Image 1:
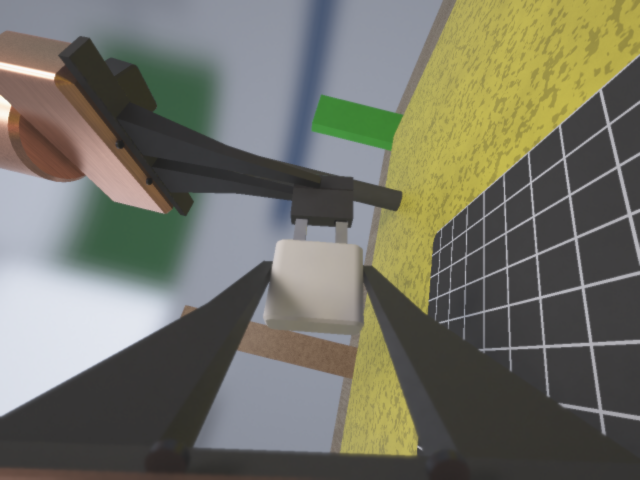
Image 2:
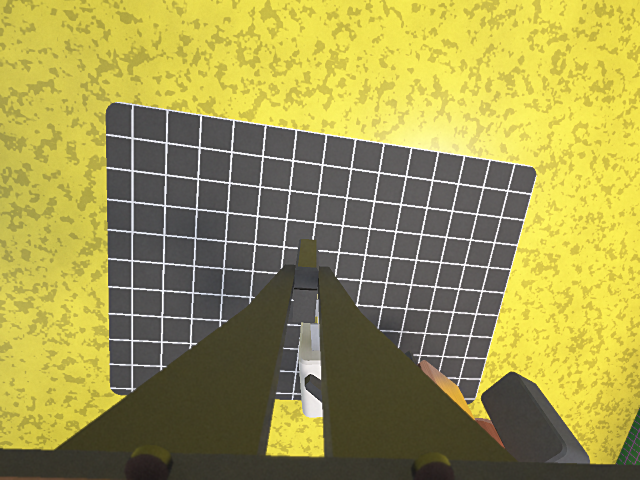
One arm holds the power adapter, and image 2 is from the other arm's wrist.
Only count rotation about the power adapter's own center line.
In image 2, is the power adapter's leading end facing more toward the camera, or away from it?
Toward

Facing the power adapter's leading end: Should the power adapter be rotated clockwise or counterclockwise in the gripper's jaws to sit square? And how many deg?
0°

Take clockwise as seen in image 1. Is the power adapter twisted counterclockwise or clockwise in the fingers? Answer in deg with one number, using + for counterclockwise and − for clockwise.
0
